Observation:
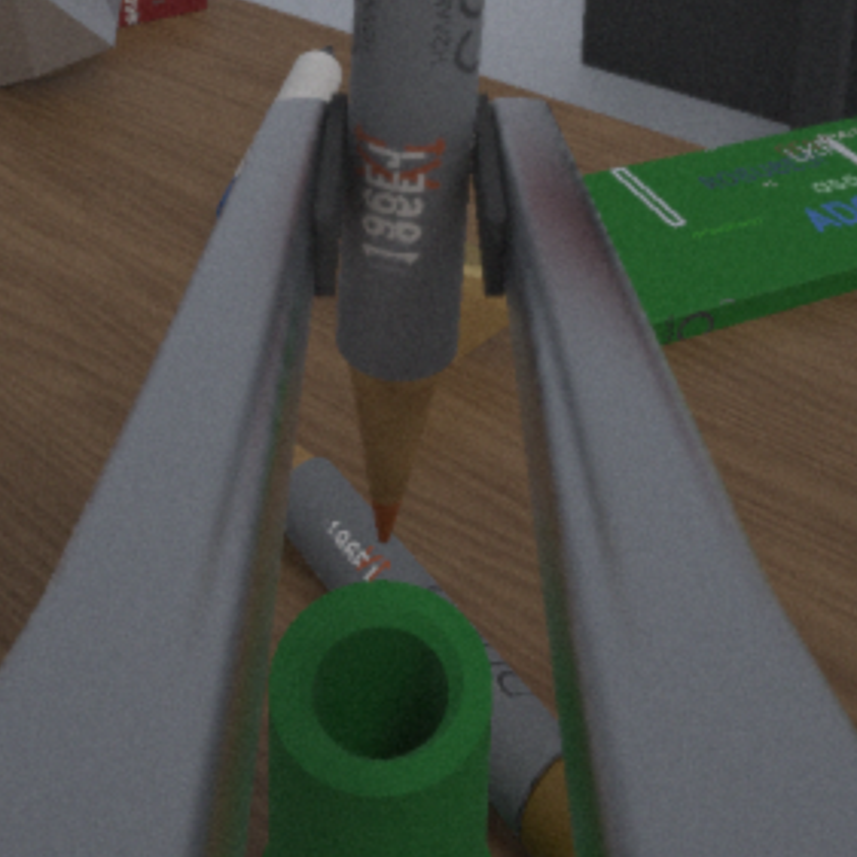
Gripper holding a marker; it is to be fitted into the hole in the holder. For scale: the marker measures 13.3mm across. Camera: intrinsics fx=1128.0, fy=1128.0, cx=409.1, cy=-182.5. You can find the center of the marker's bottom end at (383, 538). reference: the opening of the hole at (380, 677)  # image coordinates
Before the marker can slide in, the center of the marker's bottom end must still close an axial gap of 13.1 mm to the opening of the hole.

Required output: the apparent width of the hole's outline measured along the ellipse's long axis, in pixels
137
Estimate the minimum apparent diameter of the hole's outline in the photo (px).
131
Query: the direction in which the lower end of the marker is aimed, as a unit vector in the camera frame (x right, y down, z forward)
[-0.06, 0.98, 0.20]
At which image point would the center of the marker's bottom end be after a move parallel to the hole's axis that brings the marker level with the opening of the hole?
(381, 633)
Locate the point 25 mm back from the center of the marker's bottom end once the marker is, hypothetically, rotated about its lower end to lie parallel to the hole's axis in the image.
(387, 345)
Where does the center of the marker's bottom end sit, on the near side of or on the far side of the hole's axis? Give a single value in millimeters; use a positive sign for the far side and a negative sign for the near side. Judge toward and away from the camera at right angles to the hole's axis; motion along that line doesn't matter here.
5.3
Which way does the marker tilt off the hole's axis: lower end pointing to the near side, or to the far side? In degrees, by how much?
1° to the near side
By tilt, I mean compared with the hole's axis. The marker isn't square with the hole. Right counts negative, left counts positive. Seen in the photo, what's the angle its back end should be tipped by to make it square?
2°
